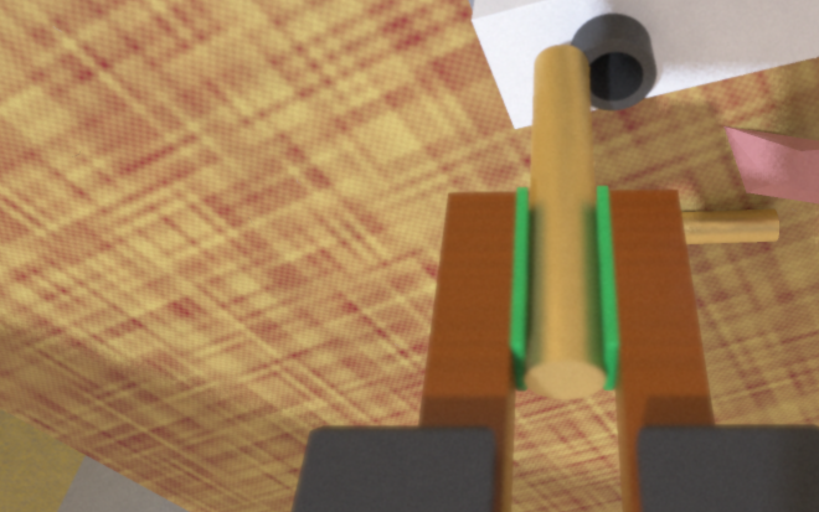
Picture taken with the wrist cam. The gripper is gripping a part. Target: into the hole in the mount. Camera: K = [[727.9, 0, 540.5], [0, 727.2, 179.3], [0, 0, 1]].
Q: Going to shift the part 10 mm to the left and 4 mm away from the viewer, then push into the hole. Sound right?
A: Not yet. That move goes the wrong way. Swing the part's back end 6° toward the viewer, pivoting on its leading end. Shift the part 10 mm to the right and 4 mm away from the viewer. Then push it straight in.
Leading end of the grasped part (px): [560, 66]
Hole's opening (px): [614, 77]
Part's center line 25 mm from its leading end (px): [562, 161]
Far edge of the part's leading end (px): [563, 87]
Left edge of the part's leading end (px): [533, 68]
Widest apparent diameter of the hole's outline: 59 px
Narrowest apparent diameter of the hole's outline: 49 px
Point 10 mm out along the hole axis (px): [618, 106]
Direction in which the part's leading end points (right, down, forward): [0.01, -0.74, 0.68]

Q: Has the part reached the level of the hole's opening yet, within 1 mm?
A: Yes
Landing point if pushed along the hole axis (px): [560, 64]
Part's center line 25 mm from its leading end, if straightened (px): [563, 148]
